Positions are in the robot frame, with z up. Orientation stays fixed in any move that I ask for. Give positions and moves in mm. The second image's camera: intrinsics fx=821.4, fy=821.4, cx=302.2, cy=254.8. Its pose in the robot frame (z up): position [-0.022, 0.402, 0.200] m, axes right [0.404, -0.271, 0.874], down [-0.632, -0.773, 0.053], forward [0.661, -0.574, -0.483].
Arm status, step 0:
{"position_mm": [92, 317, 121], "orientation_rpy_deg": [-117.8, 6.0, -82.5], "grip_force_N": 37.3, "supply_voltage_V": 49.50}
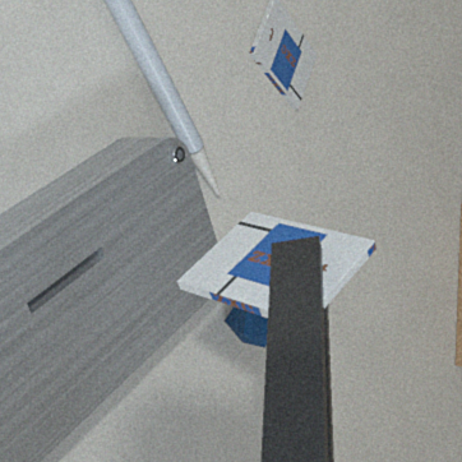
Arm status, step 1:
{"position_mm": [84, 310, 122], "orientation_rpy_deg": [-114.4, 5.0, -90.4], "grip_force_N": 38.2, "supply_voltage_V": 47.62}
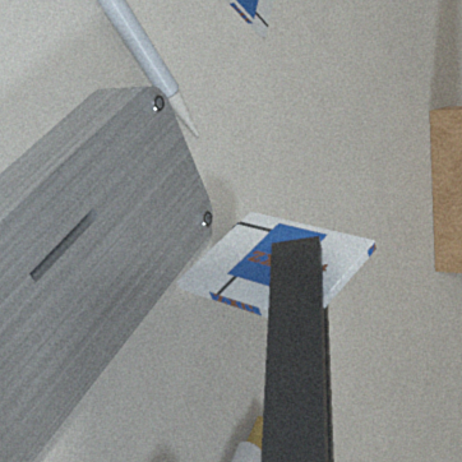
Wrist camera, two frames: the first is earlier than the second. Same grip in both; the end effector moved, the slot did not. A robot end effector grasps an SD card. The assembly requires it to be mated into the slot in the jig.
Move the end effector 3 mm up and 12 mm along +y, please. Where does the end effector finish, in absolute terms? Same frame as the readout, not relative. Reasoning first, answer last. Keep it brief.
Now at [84, 310, 122]
Move by [0, 12, 3]
x: 84 + 0 = 84
y: 310 + 12 = 322
z: 122 + 3 = 125
So: [84, 322, 125]

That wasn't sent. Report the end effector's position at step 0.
[92, 317, 121]

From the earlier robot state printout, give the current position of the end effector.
[84, 310, 122]
